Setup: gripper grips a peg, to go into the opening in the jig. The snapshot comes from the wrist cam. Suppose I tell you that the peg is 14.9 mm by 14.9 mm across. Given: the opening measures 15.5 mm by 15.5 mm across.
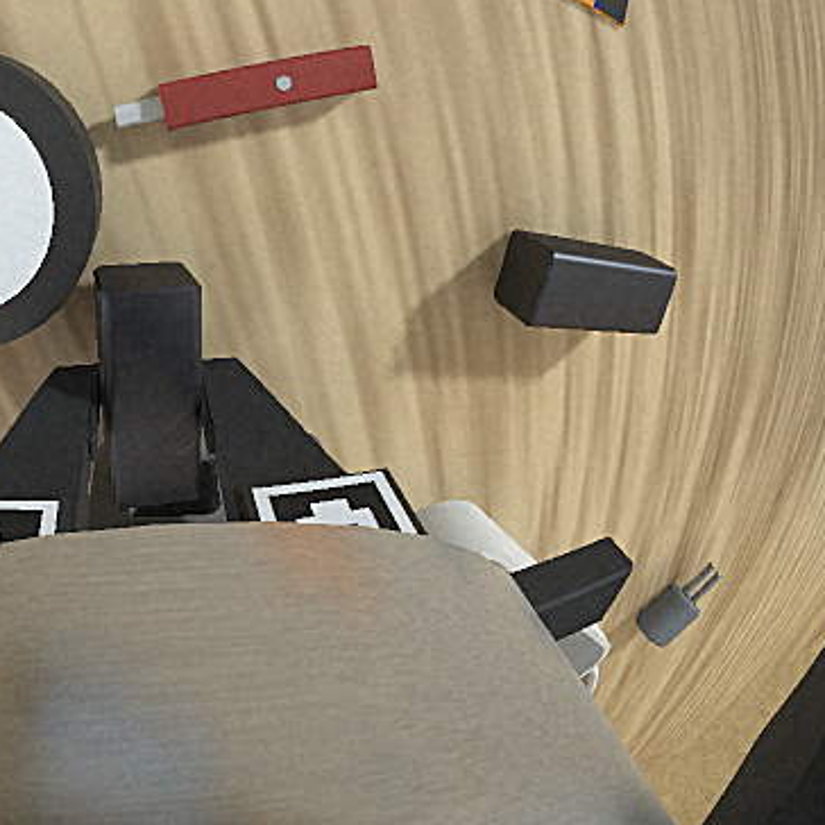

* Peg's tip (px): (151, 481)
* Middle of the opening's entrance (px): (169, 483)
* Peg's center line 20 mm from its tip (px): (147, 382)
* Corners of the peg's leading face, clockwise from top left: (108, 463), (182, 455), (199, 499), (117, 509)
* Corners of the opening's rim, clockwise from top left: (127, 457), (210, 455), (217, 511), (123, 514)
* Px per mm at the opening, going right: 5.6
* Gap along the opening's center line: 1 mm
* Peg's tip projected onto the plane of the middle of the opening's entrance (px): (152, 484)

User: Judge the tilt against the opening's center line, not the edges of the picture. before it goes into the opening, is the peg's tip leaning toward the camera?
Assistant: yes

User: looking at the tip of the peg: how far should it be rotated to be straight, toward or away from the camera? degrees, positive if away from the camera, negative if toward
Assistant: +4°

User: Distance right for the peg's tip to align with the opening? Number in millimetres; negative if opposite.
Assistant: +3

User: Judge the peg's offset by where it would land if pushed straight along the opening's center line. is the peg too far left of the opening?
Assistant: yes

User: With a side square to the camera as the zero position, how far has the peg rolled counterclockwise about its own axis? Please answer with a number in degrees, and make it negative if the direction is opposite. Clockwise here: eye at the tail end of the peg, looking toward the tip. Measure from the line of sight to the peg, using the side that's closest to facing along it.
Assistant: +8

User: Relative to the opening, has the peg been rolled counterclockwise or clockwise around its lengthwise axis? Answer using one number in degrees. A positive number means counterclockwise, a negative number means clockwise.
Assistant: +11

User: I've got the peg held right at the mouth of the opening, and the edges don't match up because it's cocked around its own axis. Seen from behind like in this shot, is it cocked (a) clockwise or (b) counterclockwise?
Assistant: b

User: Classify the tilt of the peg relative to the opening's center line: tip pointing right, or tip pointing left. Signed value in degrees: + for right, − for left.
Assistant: -1

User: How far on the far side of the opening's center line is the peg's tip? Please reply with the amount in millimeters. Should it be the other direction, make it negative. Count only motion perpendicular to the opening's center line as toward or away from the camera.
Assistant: 0

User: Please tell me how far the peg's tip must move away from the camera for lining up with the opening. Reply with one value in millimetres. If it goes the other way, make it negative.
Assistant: 0

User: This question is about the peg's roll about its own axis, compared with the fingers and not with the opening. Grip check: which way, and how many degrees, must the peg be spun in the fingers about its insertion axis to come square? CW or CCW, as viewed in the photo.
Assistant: CW 7°
